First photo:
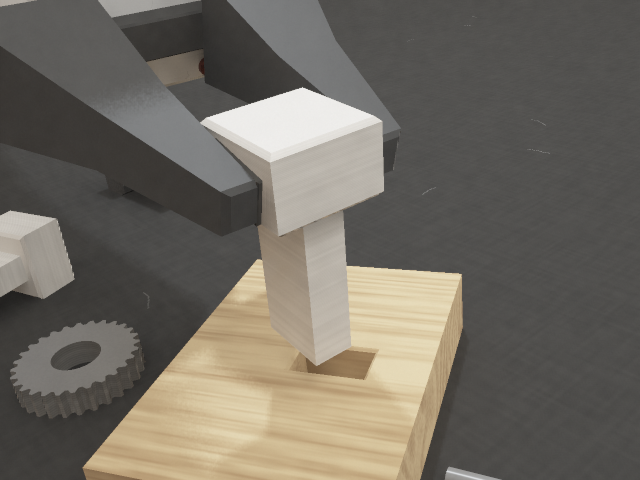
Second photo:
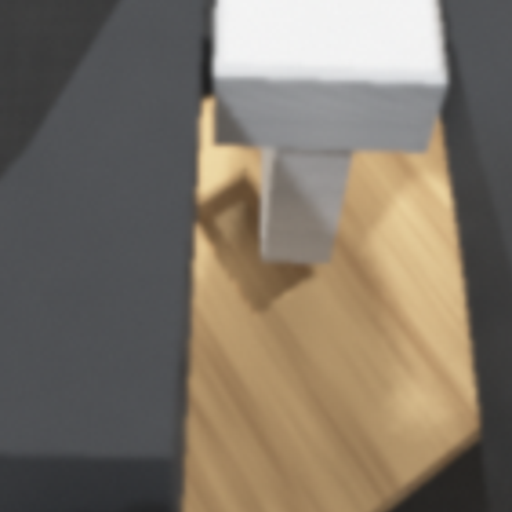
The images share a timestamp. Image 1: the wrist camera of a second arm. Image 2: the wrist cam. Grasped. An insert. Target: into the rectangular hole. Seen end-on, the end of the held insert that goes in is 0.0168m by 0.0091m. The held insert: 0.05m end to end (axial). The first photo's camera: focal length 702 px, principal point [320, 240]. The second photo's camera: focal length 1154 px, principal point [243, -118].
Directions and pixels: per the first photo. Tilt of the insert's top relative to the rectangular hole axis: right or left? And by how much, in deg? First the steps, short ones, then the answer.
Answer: Tip at [310, 336]
50 mm back along its center line: [288, 117]
If it were straight, that would be at [279, 110]
The difference has a component of 8.5 px right
At about 5.54 px/mm, that's 8.5 / 5.54 = 1.5 mm
Its top leans asin(1.5 / 50) = 2° that way, so its tip points left
So: right, 2 deg

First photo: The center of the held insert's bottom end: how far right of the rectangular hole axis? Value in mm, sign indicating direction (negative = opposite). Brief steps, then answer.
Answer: Tip at [310, 336], rectangular hole at [332, 359]
Gap along the axis ≈ 9.8 mm
Pushed straight in, it lands at [315, 373]
Its miss has a component of 18.5 px left
Scale that way ≈ 4.47 px/mm
Offset = 18.5 / 4.47 = 4.1 mm
So: -4.1

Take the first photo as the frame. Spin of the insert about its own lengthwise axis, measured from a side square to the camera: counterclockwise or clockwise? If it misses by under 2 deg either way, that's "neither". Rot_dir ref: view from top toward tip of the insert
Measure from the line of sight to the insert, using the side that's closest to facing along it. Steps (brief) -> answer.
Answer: Across its tip, its midline runs from [292, 345] to [327, 327]
Square to the camera, that would run from [289, 338] to [331, 334]
So it's rolled about 32° counterclockwise
So: counterclockwise

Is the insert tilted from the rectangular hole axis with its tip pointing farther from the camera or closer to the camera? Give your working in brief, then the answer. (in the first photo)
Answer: If it were straight, the insert would be seen about 56° from end-on
It's seen about 51° from end-on
Its top leans 56 - 51 = 5° closer to the camera, so its tip points farther from the camera
So: farther

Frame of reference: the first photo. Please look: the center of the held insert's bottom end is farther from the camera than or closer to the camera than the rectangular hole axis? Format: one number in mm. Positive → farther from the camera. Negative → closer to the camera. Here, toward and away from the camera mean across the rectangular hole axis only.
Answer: -4.3

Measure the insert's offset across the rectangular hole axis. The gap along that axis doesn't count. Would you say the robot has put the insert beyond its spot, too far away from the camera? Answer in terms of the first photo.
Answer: No

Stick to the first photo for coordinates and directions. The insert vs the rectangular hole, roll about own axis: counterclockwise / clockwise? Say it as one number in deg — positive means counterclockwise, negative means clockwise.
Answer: -35

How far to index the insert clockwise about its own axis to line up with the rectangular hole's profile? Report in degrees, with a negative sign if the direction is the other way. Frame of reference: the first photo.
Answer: -35

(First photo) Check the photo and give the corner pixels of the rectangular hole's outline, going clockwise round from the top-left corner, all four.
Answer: [303, 342], [375, 350], [363, 377], [288, 368]

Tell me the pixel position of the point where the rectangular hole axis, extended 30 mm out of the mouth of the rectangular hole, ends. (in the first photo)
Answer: [317, 241]

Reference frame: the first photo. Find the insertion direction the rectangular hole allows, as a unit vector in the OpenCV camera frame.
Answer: [0.11, 0.89, 0.44]

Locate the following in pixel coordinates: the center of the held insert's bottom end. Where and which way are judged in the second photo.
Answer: [294, 204]

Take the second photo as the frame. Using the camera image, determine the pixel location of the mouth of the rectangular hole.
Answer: [251, 239]

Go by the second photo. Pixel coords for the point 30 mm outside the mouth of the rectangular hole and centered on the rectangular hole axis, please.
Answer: [256, 151]

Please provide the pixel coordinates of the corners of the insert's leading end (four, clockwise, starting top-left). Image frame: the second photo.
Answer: [261, 148], [325, 150], [329, 263], [261, 261]

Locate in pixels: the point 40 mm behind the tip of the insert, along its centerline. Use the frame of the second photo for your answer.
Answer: [319, 35]

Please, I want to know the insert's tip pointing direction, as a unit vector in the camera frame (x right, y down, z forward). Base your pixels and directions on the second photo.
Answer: [-0.04, 0.68, 0.74]

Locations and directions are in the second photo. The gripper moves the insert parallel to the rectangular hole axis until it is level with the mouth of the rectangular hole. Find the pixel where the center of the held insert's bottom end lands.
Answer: [291, 230]

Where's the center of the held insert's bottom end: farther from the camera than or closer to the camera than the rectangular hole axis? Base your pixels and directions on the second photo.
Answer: farther

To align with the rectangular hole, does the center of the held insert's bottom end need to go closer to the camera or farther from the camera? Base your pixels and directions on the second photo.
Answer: closer
